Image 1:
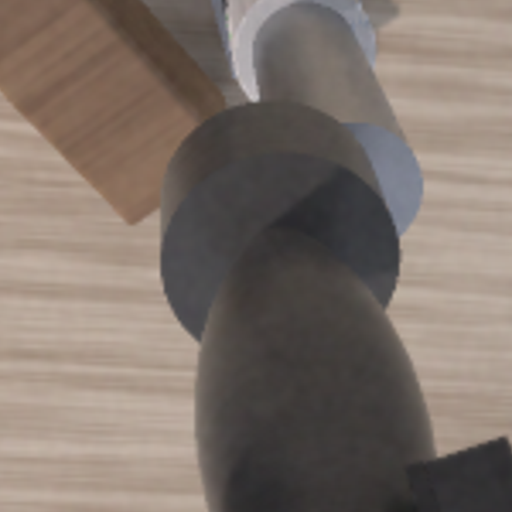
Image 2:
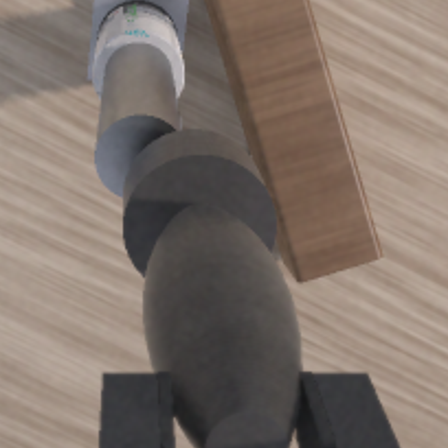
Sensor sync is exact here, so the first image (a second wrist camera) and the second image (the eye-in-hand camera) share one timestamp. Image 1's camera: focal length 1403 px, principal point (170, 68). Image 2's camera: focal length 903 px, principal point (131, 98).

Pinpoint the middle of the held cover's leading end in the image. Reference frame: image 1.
(268, 201)
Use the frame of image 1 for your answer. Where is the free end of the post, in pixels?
(351, 190)
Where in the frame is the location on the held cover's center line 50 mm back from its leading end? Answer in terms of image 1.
(310, 422)
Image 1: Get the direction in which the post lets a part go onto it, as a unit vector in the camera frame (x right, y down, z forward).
[0.00, -0.28, 0.96]
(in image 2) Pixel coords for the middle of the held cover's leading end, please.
(192, 195)
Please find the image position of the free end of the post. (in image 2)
(140, 158)
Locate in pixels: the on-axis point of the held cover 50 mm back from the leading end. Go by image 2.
(217, 312)
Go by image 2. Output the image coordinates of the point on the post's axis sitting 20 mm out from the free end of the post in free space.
(141, 196)
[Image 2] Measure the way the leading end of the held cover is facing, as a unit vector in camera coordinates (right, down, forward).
[-0.01, -0.23, 0.97]
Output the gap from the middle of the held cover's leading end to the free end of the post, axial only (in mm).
7.2 mm
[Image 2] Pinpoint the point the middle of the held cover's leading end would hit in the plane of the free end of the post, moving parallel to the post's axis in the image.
(190, 182)
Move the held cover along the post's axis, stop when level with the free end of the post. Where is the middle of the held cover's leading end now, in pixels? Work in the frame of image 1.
(265, 181)
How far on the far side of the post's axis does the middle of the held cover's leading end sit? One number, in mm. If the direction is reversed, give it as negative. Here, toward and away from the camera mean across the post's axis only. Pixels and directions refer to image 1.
-4.2
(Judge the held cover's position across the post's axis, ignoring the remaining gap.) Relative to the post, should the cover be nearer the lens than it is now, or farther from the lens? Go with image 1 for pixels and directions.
Farther
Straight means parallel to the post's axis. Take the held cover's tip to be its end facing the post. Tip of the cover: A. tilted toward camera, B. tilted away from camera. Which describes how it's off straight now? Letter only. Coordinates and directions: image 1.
A
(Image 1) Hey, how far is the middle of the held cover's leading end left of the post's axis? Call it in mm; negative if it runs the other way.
10.7
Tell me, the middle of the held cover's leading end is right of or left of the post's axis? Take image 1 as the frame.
Left
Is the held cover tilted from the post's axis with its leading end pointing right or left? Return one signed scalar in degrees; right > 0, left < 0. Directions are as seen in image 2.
-1
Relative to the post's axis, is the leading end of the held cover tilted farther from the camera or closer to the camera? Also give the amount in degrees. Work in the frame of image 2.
Farther, 3°
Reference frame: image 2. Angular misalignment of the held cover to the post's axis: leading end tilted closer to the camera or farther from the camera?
Farther
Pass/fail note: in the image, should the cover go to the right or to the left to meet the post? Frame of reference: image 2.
To the left
